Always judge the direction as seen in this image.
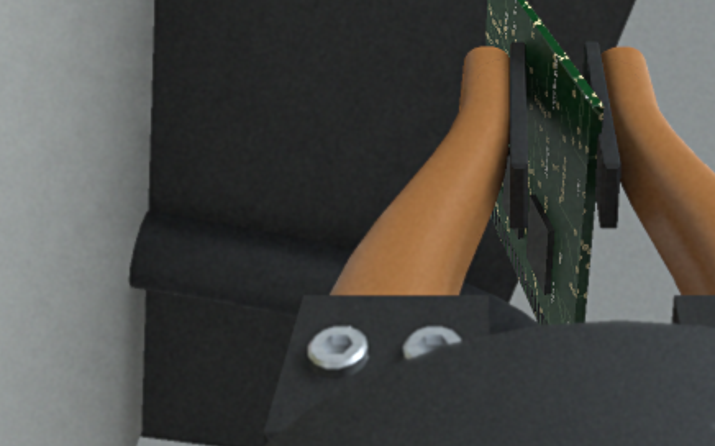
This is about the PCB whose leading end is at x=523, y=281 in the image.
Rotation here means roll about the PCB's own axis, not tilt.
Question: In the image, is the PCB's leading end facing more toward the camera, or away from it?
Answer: away

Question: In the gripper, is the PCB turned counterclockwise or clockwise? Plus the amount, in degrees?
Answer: 16° counterclockwise
